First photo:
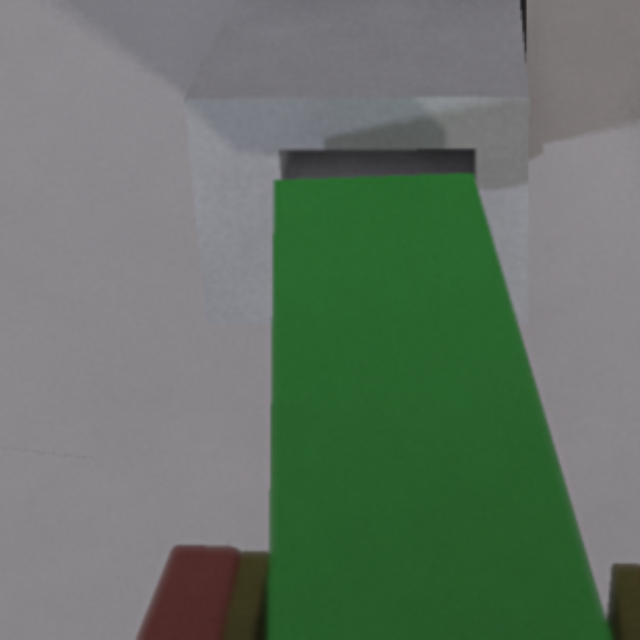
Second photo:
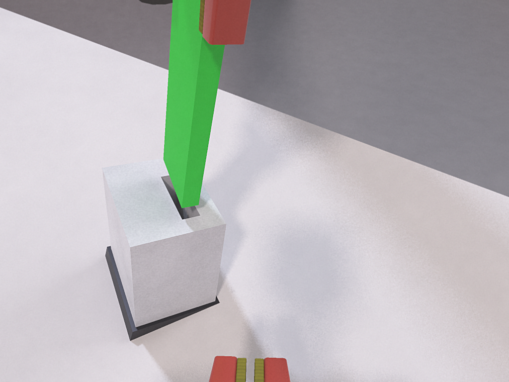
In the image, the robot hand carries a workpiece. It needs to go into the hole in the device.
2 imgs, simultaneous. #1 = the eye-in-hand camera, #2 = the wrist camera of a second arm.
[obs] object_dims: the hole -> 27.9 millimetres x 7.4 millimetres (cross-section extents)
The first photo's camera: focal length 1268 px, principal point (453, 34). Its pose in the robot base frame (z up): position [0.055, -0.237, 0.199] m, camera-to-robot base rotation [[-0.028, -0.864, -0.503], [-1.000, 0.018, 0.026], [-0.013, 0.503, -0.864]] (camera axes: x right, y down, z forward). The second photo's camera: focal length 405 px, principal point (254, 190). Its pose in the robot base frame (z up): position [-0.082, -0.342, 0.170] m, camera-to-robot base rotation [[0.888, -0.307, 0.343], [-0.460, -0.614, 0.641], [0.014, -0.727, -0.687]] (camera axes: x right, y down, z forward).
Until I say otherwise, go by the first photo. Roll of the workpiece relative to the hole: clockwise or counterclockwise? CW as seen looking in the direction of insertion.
Clockwise
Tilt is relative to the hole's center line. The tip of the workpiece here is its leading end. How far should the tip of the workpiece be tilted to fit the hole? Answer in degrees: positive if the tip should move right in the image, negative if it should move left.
+8.0°
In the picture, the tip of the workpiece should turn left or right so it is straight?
right
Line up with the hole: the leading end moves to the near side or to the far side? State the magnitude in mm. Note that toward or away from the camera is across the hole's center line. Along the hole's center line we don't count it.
0 mm
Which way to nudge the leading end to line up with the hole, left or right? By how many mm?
0 mm
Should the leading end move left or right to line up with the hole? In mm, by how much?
0 mm
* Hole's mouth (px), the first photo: (378, 172)
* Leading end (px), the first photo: (374, 197)
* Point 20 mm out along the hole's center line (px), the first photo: (367, 246)
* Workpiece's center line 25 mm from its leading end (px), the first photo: (388, 299)
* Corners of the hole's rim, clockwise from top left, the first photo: (278, 149), (475, 148), (476, 195), (282, 196)
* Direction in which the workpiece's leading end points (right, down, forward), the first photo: [-0.12, -0.37, 0.92]
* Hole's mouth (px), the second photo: (179, 195)
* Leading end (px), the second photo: (180, 181)
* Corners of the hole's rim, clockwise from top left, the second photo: (160, 176), (177, 173), (200, 215), (182, 219)
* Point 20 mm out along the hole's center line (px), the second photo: (181, 155)
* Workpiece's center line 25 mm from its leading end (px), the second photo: (185, 133)
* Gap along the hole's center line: 7 mm
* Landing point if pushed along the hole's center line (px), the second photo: (179, 195)
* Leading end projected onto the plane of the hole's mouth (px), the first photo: (377, 172)
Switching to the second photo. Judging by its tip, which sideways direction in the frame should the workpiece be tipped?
Right
